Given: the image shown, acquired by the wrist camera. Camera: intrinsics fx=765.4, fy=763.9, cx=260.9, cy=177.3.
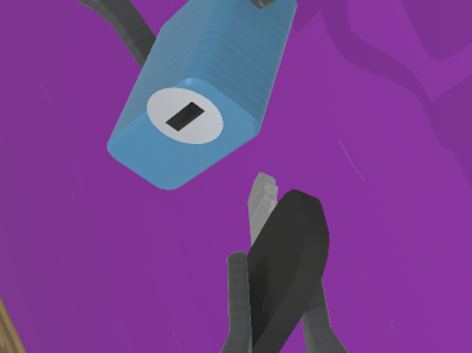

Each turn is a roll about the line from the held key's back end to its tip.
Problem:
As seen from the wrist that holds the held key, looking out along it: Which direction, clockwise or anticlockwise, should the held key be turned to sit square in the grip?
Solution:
Anticlockwise
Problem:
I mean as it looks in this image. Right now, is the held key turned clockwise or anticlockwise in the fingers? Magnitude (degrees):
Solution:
Clockwise, 27.3°
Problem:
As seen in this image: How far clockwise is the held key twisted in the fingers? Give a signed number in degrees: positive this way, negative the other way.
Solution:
27.3
